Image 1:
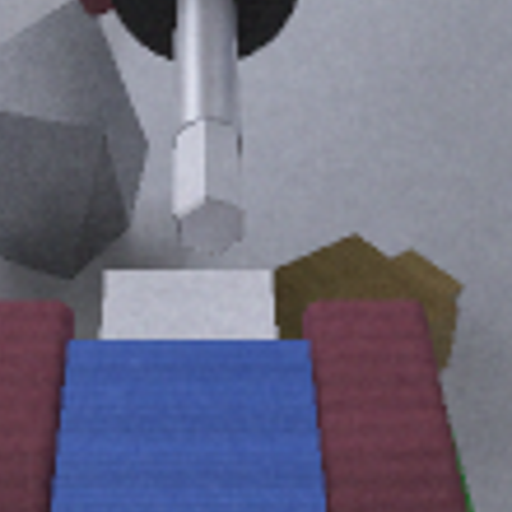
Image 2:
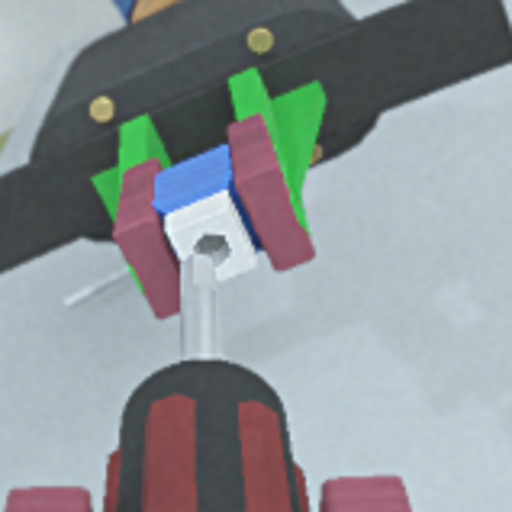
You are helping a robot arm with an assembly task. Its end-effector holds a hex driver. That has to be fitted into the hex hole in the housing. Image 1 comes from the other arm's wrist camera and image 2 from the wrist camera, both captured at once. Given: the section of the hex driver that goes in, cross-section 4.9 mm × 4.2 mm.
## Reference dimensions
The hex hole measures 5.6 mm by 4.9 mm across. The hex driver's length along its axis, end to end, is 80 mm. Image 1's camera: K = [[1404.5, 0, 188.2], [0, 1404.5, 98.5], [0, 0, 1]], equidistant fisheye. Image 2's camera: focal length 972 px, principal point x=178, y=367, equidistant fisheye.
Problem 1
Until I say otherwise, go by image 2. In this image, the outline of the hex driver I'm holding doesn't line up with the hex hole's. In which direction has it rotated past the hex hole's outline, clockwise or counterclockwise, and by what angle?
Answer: Clockwise, 8°.
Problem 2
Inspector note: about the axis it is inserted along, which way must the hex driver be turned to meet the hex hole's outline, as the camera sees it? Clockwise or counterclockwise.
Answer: counterclockwise
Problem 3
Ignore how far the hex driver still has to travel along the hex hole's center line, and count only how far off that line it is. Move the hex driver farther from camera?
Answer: Yes
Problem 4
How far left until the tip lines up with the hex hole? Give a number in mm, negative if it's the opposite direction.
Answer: -2.0
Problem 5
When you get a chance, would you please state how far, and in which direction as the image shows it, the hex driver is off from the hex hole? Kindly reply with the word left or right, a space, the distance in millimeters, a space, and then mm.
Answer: left 2.0 mm
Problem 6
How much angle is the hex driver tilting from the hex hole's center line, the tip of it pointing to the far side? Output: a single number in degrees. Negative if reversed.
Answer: 0
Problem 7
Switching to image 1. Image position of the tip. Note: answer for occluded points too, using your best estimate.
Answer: x=209, y=228
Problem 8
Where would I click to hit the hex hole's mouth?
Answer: x=188, y=334
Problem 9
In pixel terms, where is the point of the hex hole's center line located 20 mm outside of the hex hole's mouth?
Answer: x=188, y=156
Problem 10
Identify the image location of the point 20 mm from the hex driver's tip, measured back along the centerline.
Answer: x=206, y=77
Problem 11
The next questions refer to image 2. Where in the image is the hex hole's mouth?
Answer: x=212, y=251
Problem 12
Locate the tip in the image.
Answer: x=198, y=267
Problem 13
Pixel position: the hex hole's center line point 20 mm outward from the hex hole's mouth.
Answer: x=216, y=318
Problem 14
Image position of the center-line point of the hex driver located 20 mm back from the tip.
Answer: x=200, y=343
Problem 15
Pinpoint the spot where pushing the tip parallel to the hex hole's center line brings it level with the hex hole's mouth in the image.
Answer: x=197, y=242
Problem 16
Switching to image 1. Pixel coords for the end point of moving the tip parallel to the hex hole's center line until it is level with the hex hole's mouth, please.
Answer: x=211, y=308
